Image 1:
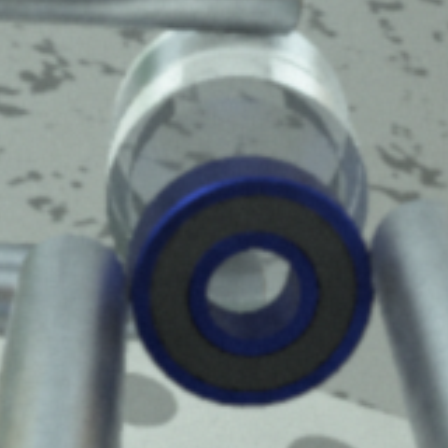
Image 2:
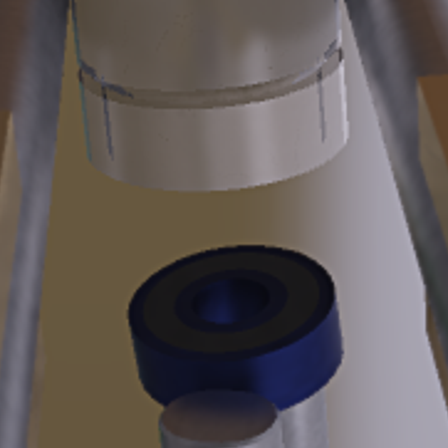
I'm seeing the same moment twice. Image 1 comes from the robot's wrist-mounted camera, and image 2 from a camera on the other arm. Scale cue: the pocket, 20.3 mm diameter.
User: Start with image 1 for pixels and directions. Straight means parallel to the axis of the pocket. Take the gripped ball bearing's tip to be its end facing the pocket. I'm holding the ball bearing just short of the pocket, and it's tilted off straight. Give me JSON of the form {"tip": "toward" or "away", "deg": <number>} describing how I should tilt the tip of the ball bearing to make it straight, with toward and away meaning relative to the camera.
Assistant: {"tip": "toward", "deg": 3}

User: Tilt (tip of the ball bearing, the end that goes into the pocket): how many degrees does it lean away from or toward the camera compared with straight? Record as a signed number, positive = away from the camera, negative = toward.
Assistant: 3°

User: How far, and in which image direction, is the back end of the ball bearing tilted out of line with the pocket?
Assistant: 6° to the right

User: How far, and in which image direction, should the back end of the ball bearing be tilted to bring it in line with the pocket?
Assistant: 6° to the left
